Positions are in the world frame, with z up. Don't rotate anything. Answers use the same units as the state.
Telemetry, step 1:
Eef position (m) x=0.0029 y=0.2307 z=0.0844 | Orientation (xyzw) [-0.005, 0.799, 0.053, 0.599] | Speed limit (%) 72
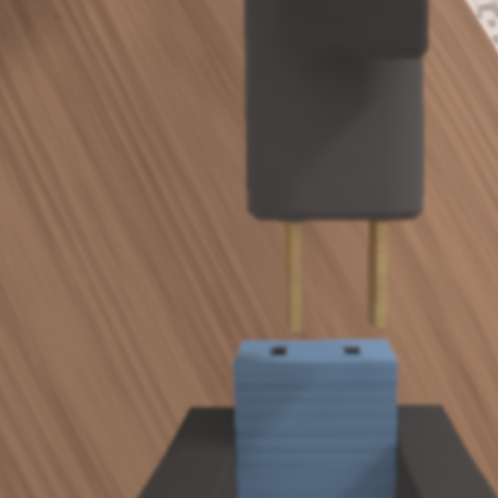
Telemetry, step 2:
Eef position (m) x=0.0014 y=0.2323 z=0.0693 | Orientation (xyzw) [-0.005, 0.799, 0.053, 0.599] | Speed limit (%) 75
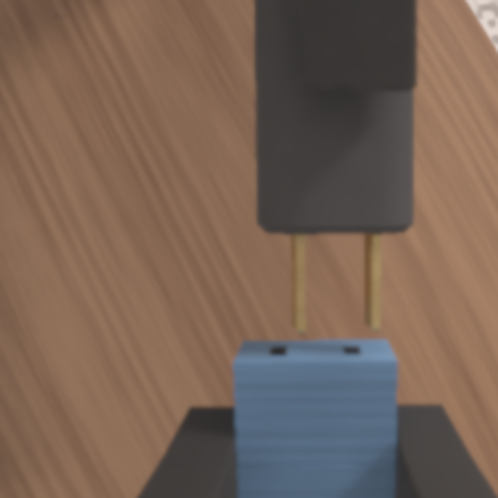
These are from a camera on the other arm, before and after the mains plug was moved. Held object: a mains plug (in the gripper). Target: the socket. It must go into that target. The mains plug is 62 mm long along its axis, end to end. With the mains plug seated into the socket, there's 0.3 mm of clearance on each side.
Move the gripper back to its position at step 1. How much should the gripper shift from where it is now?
x=0.0015 y=-0.0016 z=0.0151
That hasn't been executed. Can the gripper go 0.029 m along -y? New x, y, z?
x=0.0014 y=0.2033 z=0.0693
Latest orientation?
[-0.005, 0.799, 0.053, 0.599]
